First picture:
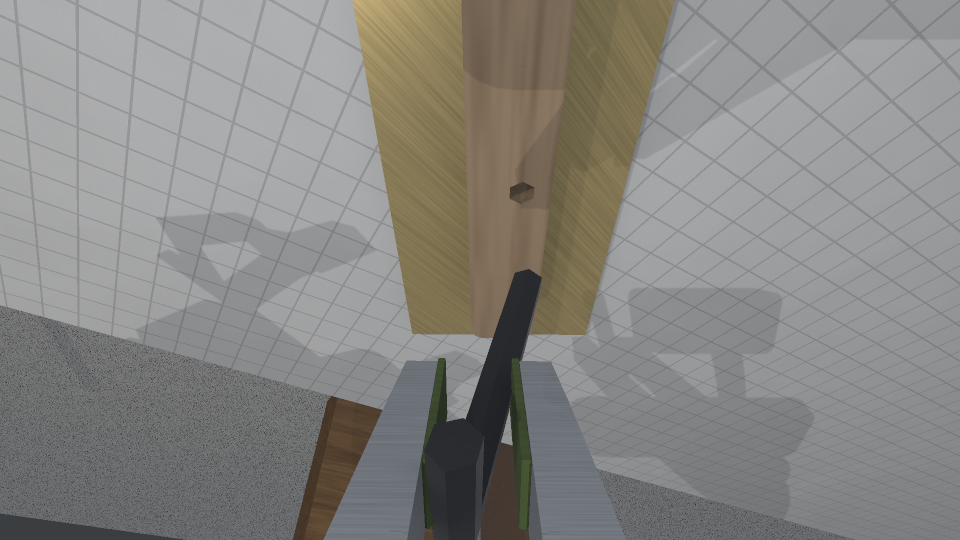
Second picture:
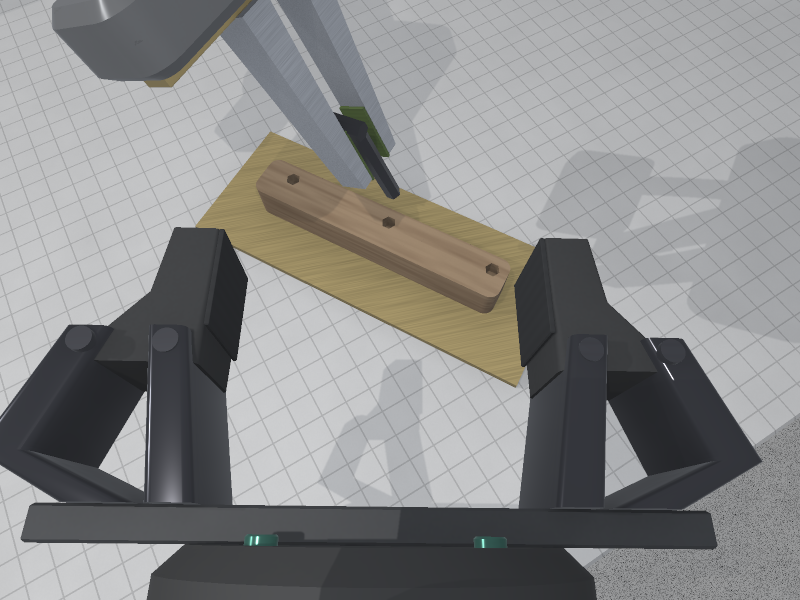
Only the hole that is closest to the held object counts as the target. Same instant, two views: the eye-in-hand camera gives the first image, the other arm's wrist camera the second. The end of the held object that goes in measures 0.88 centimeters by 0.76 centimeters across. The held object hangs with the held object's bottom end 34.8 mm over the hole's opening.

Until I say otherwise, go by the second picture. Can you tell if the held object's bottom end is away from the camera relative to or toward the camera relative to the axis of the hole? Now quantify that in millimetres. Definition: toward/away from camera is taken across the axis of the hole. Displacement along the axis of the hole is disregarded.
toward, 1.9 mm
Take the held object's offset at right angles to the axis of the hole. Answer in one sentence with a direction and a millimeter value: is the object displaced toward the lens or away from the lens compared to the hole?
It is displaced 1.9 mm toward the lens.
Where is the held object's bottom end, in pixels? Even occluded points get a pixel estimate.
[393, 192]
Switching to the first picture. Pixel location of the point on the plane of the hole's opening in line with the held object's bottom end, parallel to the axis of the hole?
[521, 203]
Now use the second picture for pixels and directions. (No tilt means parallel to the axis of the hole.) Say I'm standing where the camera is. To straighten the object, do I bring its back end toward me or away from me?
Away
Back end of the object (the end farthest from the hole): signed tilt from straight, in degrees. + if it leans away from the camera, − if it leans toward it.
-9°
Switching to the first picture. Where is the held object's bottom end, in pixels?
[528, 279]
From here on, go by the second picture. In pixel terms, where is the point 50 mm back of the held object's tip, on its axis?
[366, 149]
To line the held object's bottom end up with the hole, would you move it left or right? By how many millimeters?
left, 3.6 mm
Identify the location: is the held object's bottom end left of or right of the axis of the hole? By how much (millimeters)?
right, 3.6 mm
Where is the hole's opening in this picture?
[388, 222]
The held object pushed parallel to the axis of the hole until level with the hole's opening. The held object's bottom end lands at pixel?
[394, 224]
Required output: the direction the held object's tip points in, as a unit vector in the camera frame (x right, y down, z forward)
[0.25, 0.25, 0.94]
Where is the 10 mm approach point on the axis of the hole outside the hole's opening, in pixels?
[388, 213]
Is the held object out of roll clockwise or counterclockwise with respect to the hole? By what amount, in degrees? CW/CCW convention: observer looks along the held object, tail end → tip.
0°
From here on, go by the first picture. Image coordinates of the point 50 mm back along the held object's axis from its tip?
[483, 430]
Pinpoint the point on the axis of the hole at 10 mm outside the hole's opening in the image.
[523, 212]
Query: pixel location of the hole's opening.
[521, 193]
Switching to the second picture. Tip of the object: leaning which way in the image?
Right
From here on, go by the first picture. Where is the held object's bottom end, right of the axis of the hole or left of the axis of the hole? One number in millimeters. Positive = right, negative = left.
-0.4
